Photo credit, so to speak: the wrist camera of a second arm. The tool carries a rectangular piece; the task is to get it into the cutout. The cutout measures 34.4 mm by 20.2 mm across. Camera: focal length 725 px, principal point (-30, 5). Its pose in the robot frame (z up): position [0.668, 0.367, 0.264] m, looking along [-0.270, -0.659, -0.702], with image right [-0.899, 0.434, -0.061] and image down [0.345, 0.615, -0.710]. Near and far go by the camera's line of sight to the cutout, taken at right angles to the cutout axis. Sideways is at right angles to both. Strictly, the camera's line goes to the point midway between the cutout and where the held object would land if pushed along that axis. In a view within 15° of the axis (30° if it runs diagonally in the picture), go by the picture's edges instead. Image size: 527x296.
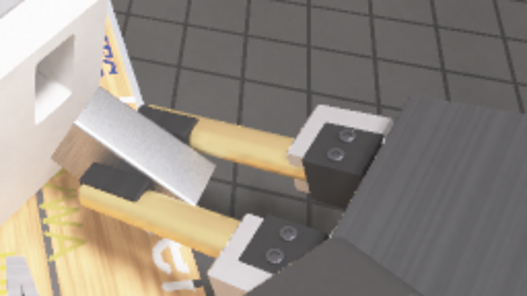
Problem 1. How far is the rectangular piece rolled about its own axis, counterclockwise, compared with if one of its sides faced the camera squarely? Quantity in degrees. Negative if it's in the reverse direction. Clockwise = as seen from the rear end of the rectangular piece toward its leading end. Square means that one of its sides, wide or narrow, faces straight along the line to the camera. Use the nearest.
-29

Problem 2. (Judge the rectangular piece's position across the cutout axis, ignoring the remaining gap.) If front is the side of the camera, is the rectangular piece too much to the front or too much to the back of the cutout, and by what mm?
Too much to the back, 11.2 mm.

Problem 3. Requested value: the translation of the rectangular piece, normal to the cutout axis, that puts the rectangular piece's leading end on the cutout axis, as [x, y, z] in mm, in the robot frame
[-1.1, -0.4, 13.8]

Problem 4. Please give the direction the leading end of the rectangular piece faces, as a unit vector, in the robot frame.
[0.48, -0.82, 0.30]

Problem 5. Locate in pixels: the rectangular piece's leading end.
(74, 123)

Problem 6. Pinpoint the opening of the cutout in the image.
(54, 80)

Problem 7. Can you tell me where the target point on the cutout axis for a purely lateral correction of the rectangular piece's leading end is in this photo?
(77, 97)

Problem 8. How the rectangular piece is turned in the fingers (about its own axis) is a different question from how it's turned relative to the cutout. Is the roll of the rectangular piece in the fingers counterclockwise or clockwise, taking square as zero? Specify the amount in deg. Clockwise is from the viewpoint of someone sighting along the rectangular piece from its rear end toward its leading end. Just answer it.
Clockwise, 1°

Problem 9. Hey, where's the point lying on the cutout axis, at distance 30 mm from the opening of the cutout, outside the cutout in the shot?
(123, 129)

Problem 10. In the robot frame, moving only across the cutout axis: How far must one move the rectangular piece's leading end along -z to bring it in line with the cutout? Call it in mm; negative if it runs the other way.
-13.8

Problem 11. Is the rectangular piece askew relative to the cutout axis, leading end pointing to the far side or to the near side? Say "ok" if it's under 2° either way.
Near side

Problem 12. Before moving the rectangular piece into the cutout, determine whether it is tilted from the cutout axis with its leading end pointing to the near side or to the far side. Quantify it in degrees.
Near side, 21°

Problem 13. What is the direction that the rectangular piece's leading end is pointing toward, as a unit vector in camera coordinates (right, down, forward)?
[-0.81, -0.55, 0.20]

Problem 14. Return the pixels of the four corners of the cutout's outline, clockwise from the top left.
(35, 64), (75, 31), (71, 94), (34, 126)

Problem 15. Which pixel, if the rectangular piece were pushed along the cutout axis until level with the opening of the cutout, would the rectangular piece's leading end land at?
(51, 106)

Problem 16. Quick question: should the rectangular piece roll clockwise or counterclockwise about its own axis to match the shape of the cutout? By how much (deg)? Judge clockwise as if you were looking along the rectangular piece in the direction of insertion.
Clockwise, 1°

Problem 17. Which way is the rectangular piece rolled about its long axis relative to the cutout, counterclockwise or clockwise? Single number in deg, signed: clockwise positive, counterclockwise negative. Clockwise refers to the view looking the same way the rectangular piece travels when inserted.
-1

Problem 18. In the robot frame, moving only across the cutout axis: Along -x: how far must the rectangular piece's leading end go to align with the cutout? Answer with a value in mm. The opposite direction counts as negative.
1.1

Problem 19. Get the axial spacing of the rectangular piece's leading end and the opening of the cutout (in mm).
10.6 mm
